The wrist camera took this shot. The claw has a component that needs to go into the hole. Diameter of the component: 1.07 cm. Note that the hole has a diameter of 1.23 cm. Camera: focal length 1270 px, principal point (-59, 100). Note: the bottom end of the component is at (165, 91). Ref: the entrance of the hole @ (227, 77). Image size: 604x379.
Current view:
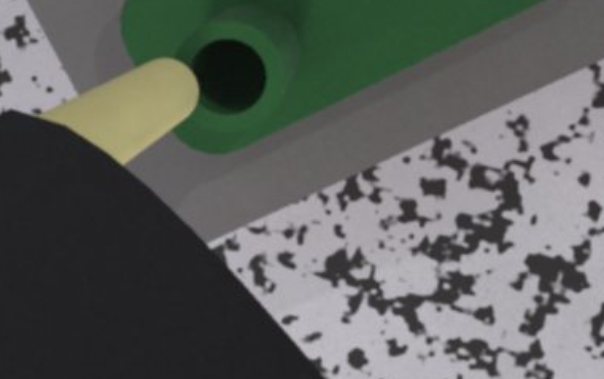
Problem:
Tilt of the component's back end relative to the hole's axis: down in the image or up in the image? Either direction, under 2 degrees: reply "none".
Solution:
none
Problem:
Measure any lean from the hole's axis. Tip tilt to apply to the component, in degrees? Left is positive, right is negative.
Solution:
+3°
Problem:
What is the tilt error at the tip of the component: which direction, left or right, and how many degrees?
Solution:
Right, 3°
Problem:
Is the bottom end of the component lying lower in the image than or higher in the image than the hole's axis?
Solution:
lower
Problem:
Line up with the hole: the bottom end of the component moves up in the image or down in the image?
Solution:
up
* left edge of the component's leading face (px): (132, 89)
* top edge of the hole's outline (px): (228, 38)
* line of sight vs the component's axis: 14 degrees
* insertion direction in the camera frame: [0.33, -0.15, 0.93]
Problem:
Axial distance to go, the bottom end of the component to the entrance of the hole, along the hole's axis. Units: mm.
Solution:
Hard to tell from nearly end-on: roughly 0 to 20 mm. A side view would help.
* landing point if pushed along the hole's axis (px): (167, 89)
